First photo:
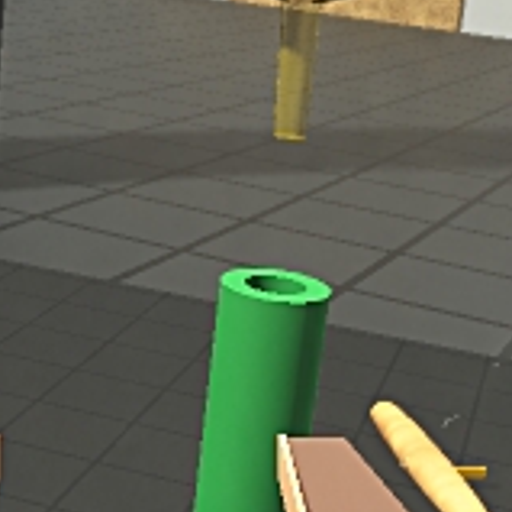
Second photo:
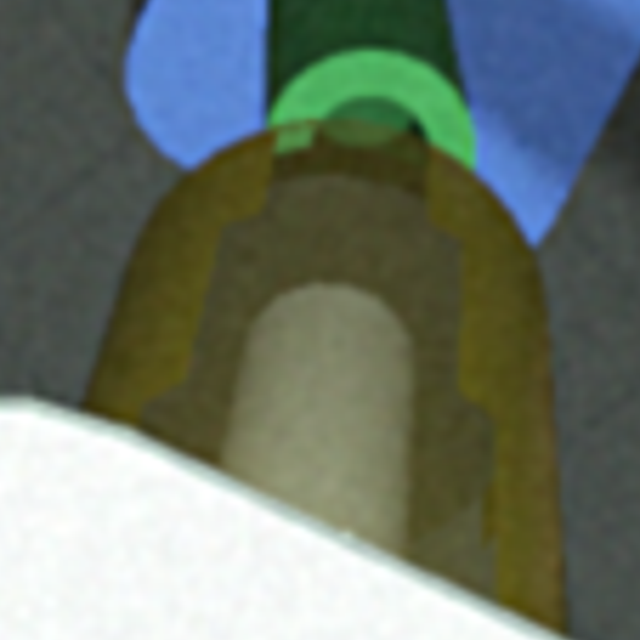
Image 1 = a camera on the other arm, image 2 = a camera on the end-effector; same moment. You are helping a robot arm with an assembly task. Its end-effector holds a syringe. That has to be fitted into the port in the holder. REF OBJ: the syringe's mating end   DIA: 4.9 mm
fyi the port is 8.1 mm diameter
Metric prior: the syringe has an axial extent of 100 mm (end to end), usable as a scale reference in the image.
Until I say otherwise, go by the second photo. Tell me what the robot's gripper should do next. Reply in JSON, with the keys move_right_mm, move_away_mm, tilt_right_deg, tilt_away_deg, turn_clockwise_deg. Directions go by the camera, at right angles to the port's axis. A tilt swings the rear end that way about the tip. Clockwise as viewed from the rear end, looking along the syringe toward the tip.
{"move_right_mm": 1.9, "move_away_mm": 1.1, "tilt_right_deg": 3, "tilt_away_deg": 0, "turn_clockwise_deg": 0}
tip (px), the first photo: (289,136)
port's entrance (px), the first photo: (275,284)
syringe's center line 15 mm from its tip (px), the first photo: (300,17)
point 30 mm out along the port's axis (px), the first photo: (305,51)
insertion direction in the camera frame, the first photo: [-0.10, 0.97, 0.23]
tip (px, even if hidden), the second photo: (345,224)
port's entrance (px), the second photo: (369,154)
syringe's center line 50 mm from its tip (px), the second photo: (307,528)
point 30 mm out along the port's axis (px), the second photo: (383,294)
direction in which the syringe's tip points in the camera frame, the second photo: [0.07, -0.24, 0.97]
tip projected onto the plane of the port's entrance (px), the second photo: (340,141)
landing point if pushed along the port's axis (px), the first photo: (272,279)
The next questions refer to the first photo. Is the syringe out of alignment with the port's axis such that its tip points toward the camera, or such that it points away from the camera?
toward
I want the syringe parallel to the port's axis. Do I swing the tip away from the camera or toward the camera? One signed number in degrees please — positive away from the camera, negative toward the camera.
3
